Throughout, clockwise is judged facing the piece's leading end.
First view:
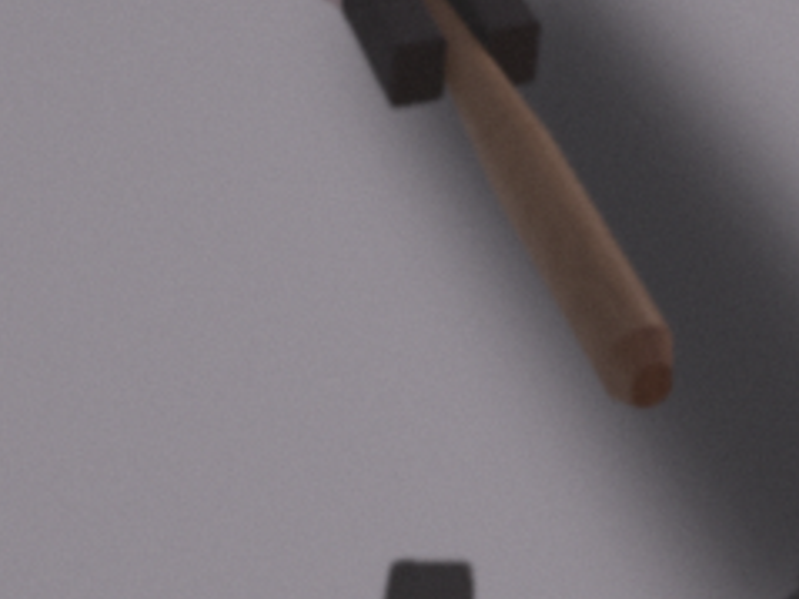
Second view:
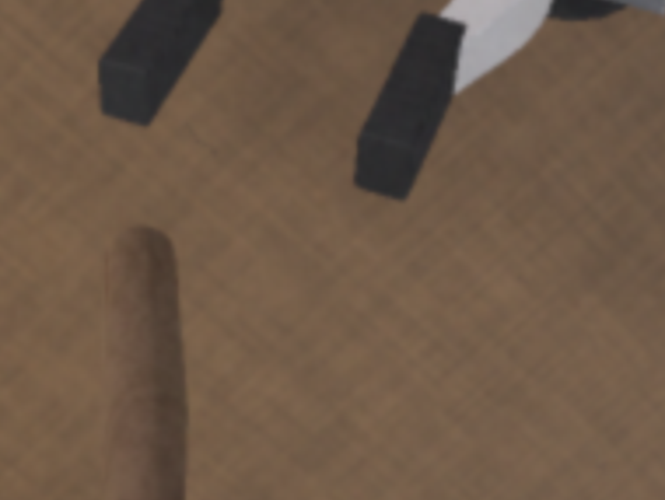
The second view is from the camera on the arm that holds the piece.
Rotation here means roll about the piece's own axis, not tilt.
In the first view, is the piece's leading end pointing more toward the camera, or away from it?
toward
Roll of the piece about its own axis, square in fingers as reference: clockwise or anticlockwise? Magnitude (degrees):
9 degrees anticlockwise
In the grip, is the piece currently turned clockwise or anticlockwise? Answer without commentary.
anticlockwise
